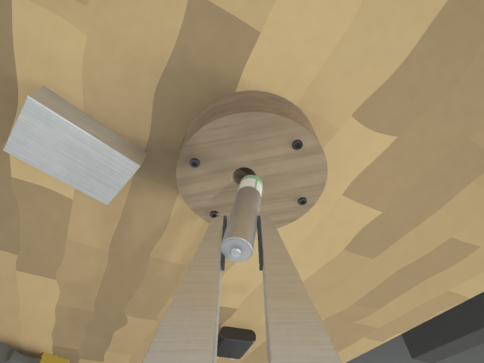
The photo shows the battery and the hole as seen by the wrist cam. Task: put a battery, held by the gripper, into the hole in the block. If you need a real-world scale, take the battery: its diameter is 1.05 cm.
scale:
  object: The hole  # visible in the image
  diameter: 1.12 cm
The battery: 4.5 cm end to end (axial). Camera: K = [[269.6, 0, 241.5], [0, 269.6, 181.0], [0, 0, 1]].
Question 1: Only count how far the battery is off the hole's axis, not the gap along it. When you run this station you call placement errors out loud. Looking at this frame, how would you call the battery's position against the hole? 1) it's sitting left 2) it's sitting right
2
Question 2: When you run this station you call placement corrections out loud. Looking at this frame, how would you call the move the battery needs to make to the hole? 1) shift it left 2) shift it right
1
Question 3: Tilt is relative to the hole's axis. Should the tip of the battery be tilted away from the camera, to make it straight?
No
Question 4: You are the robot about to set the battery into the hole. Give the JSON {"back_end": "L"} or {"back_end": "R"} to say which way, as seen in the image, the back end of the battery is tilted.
{"back_end": "L"}
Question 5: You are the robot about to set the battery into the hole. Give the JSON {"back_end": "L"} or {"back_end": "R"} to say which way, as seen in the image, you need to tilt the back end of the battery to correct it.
{"back_end": "R"}
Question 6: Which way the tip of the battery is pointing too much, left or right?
It points too much to the right.
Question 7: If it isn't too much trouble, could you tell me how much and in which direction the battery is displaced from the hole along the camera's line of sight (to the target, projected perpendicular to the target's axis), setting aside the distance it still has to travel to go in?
2.1 mm toward the camera
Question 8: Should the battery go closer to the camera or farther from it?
Farther
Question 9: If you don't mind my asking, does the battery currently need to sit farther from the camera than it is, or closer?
farther
